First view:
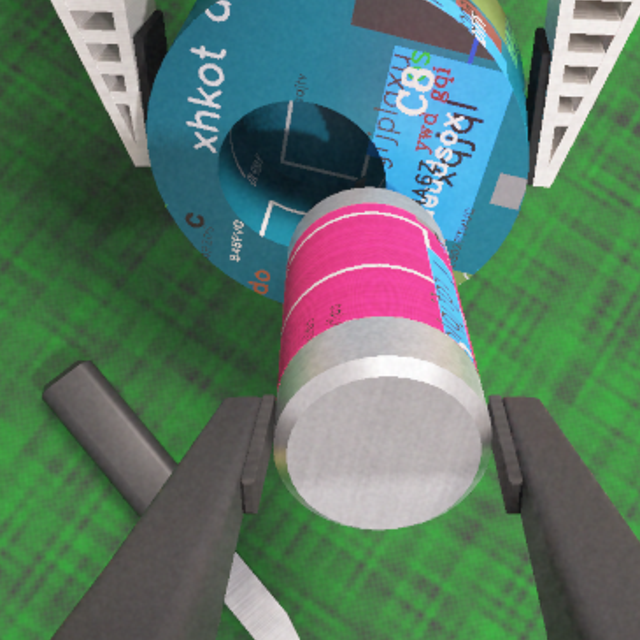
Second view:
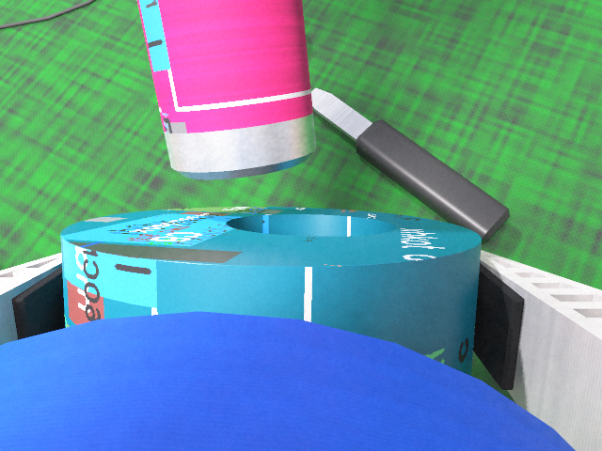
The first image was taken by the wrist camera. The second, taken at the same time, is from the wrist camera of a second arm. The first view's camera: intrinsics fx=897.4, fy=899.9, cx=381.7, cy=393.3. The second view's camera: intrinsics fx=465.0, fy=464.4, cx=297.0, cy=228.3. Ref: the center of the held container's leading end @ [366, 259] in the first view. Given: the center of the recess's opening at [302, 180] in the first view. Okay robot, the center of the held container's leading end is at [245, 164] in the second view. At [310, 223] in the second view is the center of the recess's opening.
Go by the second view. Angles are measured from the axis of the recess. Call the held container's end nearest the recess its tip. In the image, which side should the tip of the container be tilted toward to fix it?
Left
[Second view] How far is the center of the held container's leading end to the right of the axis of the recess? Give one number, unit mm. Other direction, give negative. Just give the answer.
-14.3
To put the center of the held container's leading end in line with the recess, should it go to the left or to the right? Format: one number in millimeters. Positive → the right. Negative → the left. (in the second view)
14.3
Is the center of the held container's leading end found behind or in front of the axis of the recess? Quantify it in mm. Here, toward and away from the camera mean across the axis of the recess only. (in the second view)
10.7 mm behind
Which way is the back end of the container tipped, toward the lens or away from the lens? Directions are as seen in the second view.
Toward the lens
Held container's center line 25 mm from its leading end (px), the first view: [372, 320]
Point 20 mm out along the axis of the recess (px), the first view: [286, 237]
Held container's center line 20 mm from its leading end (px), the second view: [231, 71]
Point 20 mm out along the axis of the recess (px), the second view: [313, 126]
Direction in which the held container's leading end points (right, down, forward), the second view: [0.11, 0.94, 0.32]
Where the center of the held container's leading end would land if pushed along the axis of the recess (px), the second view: [245, 216]
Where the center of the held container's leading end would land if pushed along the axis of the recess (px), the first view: [372, 225]
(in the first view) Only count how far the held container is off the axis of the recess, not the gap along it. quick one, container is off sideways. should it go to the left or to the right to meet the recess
to the left
